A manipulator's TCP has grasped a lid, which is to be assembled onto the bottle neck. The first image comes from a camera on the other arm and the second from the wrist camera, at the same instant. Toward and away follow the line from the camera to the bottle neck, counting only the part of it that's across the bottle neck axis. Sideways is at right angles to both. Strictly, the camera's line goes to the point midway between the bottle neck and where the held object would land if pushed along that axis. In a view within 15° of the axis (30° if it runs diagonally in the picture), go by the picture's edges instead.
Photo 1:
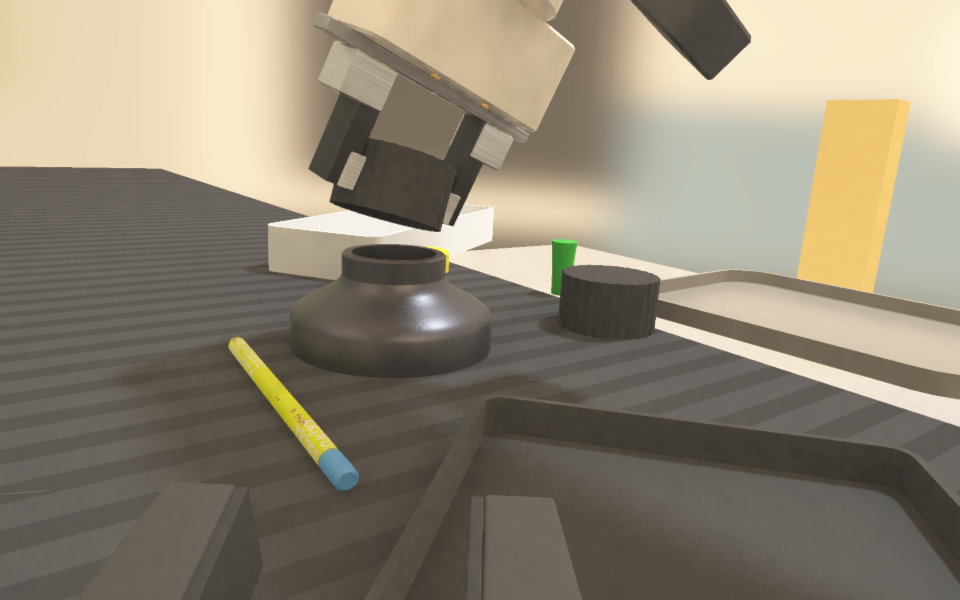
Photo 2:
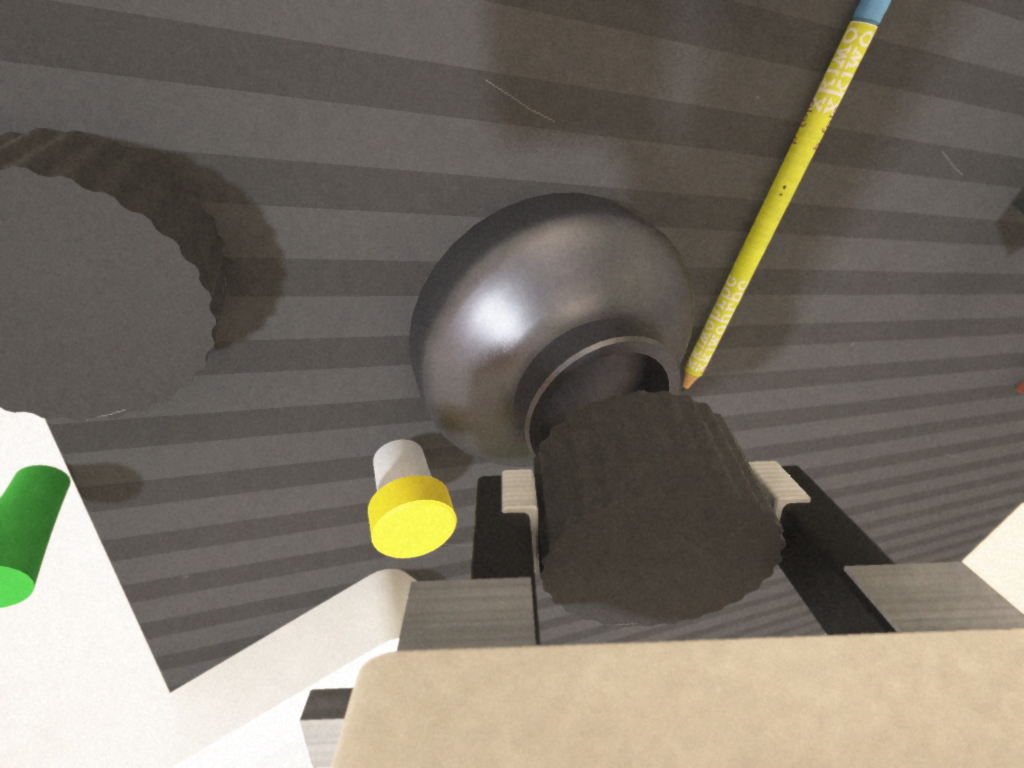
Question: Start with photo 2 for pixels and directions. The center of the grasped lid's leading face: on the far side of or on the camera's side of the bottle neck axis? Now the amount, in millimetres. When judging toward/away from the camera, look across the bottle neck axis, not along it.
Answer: Far side, 6.2 mm

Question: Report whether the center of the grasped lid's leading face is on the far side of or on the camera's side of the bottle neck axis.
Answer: Far side

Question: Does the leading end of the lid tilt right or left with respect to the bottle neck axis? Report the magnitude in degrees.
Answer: Right, 15 degrees

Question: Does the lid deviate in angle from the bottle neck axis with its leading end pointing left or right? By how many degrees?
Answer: Right, 15 degrees
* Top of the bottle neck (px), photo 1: [394, 252]
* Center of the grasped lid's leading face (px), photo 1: [385, 217]
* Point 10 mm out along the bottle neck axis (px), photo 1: [394, 231]
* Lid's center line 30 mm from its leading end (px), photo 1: [400, 157]
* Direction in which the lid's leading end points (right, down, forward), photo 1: [-0.25, 0.97, 0.01]
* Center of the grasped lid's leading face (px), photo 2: [631, 467]
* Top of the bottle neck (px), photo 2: [606, 412]
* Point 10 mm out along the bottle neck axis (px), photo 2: [623, 434]
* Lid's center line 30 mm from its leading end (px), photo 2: [659, 564]
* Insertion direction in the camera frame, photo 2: [-0.33, -0.57, 0.75]
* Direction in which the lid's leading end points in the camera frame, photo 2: [-0.03, -0.62, 0.79]
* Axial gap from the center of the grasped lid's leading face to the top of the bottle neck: 16.2 mm
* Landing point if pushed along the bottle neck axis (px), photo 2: [604, 430]
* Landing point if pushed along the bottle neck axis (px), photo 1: [385, 249]

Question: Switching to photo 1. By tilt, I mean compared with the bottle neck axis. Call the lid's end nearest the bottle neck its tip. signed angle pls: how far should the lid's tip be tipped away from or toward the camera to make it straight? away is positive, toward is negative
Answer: +12°

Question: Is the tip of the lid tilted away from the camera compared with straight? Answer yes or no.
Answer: no

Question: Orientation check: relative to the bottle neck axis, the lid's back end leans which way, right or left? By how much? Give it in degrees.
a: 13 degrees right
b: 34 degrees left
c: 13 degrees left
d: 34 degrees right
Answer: a

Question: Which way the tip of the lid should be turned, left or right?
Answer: It should be turned to the right.
